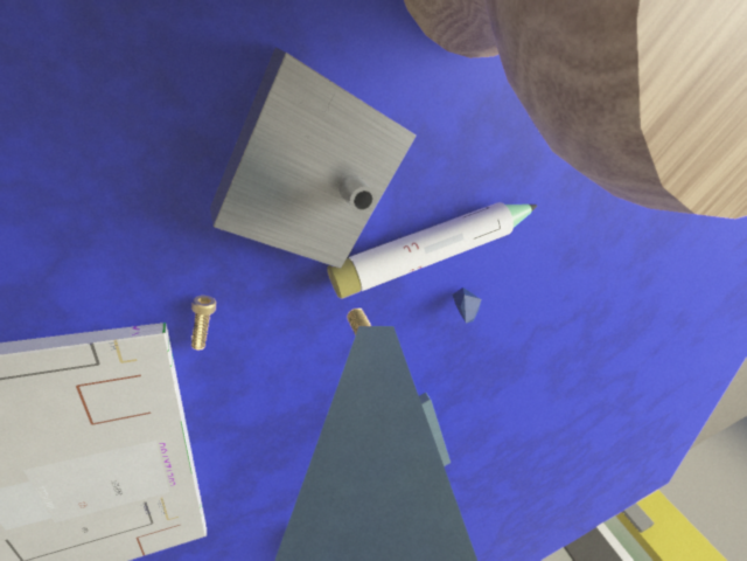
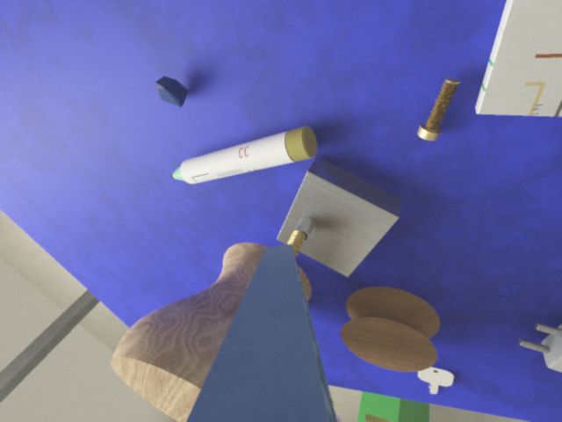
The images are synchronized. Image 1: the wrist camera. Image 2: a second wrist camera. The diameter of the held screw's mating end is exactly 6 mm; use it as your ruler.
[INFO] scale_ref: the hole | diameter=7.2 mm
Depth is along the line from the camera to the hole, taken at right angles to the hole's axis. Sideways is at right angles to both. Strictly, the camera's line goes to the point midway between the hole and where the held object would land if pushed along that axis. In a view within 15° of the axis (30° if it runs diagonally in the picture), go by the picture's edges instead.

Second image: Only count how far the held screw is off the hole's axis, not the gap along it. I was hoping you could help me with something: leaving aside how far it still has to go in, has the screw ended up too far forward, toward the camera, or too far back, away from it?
forward
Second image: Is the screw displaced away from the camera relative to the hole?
No
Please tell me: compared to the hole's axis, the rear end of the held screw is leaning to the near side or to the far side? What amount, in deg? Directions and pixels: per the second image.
1 degree to the near side
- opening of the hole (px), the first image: [363, 200]
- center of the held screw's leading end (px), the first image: [354, 314]
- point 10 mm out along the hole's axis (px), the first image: [373, 211]
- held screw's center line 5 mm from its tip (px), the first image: [359, 324]
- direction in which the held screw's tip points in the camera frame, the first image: [-0.36, -0.57, 0.74]
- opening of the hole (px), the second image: [301, 235]
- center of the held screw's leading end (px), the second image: [298, 235]
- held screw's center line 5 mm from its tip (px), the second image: [295, 242]
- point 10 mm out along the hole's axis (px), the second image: [296, 247]
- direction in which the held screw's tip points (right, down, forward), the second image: [0.35, -0.61, 0.71]
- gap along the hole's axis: 2.87 cm
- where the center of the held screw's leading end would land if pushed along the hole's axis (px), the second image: [317, 198]
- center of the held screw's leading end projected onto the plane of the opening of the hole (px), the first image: [329, 270]
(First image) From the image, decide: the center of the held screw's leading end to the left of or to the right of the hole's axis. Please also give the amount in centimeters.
2.50 cm left
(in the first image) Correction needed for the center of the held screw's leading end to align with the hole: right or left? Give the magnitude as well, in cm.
2.50 cm right
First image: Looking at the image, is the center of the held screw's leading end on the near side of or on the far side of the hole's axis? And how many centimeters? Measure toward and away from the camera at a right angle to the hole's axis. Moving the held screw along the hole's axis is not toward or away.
1.65 cm to the far side
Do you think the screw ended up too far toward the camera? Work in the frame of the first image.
No
